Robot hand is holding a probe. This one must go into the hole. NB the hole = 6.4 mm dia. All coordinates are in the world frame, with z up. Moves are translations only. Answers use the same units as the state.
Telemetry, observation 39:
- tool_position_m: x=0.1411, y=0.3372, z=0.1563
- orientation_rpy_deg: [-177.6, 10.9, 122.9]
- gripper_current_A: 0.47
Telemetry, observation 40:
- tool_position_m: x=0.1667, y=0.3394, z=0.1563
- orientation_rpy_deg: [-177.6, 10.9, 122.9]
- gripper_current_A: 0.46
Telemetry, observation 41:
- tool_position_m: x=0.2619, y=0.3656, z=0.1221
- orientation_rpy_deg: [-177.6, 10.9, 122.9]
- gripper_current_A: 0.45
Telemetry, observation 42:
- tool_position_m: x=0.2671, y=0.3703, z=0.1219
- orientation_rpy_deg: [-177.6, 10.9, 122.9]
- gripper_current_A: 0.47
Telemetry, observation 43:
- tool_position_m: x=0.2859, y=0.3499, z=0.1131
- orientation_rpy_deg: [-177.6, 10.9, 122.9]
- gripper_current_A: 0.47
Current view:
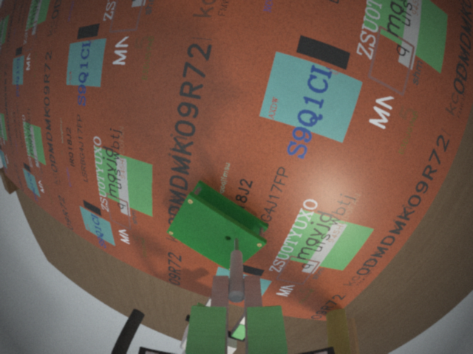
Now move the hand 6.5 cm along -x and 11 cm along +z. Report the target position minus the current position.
x=-0.0650, y=0.0000, z=0.1100
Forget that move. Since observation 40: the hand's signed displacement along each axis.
x=0.1192, y=0.0105, z=-0.0432
